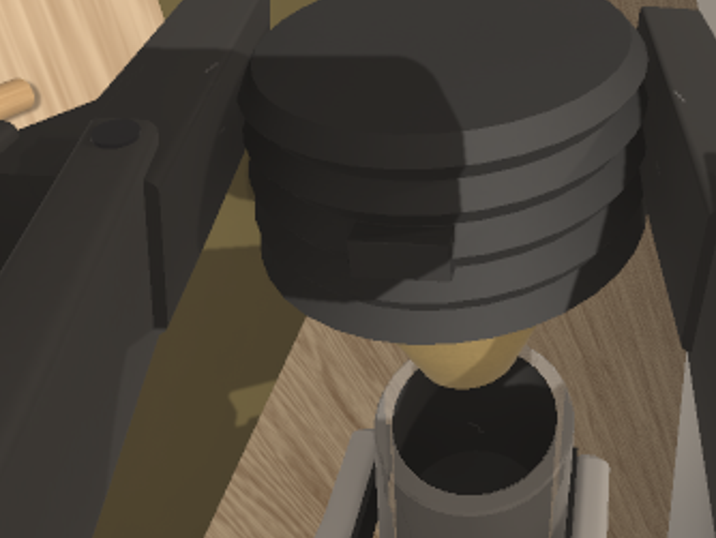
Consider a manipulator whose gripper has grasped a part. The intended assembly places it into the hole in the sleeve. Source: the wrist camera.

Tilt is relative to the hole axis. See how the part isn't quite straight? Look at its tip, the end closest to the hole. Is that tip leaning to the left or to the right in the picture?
Right
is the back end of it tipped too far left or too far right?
left
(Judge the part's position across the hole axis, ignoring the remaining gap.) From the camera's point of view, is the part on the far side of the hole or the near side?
The far side
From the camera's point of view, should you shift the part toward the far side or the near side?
The near side
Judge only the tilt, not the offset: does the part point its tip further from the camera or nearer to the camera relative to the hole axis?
nearer
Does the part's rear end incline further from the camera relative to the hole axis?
yes
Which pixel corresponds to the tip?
(468, 348)
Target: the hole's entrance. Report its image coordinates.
(475, 414)
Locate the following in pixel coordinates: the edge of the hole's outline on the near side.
(474, 495)
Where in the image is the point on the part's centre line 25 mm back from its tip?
(458, 218)
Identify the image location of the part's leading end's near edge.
(467, 388)
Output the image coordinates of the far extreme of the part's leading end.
(469, 312)
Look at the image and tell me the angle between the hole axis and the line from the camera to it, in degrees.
37
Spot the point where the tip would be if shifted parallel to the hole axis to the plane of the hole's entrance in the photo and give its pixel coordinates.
(467, 401)
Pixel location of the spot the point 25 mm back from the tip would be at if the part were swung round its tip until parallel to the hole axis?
(469, 229)
